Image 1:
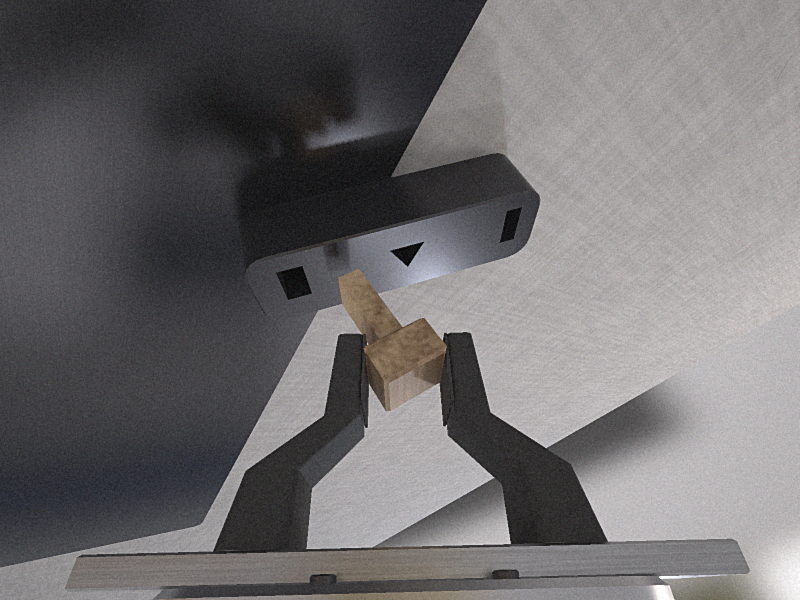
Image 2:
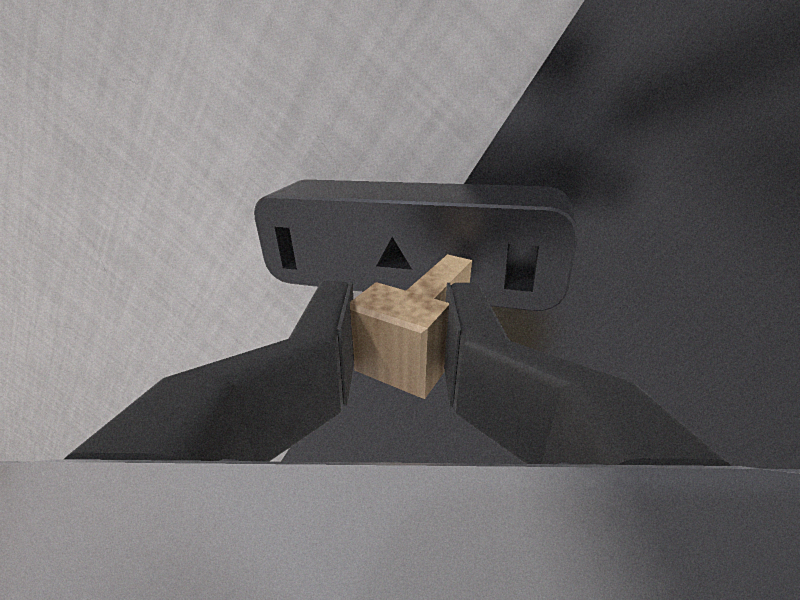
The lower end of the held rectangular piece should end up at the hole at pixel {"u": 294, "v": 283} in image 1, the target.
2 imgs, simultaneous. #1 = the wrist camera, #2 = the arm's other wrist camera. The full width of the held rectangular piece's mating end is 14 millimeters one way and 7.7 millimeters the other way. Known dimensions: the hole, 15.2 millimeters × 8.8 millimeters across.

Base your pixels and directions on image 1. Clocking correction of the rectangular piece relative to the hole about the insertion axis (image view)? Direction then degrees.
CCW 3 deg

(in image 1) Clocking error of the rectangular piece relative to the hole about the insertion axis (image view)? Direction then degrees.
CW 3 deg

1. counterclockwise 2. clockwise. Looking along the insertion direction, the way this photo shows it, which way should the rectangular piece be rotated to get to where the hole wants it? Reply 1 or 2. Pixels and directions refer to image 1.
1

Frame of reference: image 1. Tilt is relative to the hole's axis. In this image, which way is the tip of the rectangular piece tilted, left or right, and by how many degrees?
Left, 13 degrees

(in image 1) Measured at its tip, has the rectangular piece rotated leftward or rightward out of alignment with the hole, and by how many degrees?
Leftward, 13°

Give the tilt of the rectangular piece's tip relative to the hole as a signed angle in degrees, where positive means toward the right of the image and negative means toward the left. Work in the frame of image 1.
-13°

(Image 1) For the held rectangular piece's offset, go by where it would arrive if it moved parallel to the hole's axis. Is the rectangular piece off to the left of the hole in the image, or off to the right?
It's off to the right.

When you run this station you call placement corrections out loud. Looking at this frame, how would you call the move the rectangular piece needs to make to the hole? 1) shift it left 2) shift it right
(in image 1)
1

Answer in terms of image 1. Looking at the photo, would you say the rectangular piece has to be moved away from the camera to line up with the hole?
Yes
